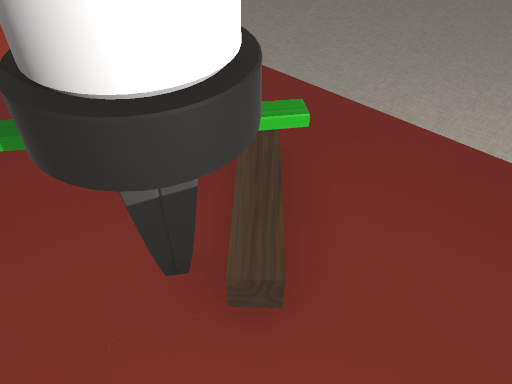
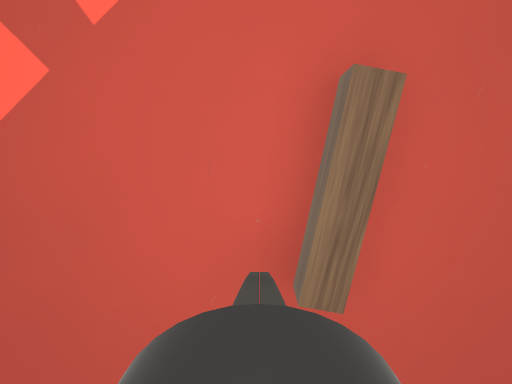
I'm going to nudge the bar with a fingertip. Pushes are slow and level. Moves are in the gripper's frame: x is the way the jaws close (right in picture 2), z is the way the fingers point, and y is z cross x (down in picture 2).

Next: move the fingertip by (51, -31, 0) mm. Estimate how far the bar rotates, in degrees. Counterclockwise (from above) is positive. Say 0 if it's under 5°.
18
